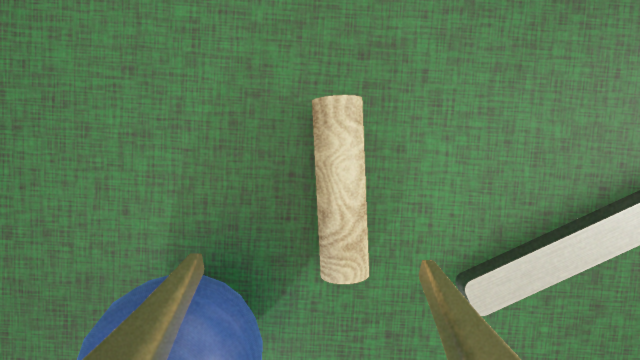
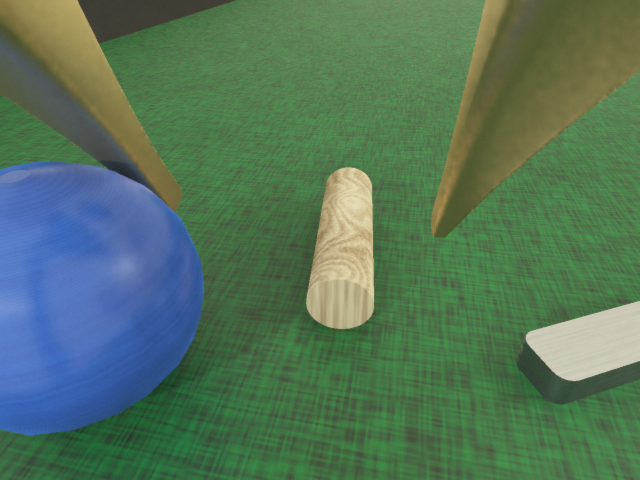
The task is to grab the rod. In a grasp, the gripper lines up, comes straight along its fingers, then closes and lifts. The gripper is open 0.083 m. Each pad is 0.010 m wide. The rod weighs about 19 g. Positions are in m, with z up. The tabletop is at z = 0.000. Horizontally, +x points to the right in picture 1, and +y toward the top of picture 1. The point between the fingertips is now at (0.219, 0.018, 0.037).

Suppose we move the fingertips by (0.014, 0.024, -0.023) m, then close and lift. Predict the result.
It's held firmly, and lifts cleanly.
